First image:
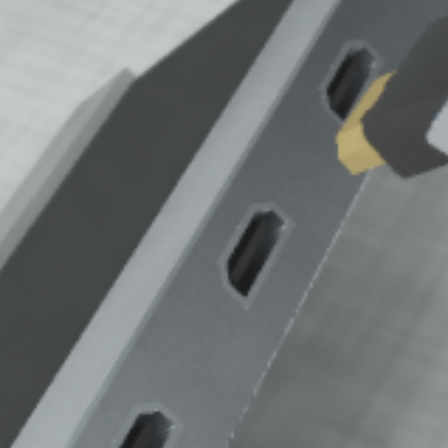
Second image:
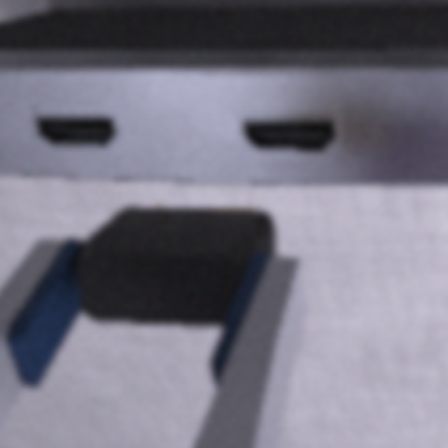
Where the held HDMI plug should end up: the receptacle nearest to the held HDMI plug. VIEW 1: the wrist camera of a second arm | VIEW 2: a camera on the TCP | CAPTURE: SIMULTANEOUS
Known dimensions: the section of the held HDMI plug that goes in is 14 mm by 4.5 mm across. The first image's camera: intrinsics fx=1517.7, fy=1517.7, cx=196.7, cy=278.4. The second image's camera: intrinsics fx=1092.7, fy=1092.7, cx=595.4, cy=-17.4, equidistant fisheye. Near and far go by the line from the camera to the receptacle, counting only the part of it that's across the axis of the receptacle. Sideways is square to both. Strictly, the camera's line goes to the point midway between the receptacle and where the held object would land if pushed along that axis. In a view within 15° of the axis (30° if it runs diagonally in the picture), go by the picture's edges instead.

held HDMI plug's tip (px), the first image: (367, 121)
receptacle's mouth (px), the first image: (253, 248)
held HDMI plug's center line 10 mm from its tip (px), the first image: (423, 97)
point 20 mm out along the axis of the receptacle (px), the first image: (352, 193)
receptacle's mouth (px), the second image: (289, 135)
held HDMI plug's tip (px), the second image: (211, 224)
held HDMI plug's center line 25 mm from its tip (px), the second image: (165, 280)
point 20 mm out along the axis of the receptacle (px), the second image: (249, 168)
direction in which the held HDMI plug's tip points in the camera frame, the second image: [-0.15, -0.03, 0.99]
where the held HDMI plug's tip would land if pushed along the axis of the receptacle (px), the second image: (269, 171)
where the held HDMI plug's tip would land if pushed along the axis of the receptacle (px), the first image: (233, 202)

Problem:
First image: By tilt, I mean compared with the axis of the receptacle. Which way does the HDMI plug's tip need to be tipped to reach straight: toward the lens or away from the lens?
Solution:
Toward the lens, by 6°.

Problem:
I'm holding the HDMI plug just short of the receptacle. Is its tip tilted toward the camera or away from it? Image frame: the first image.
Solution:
Away from the camera.

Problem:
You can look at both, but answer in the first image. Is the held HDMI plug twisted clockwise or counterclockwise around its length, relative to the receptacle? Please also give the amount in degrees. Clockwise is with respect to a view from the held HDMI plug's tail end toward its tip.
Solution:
clockwise, 2°

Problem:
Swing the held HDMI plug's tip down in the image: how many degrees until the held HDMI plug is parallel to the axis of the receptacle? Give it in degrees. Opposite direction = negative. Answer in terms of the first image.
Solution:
6
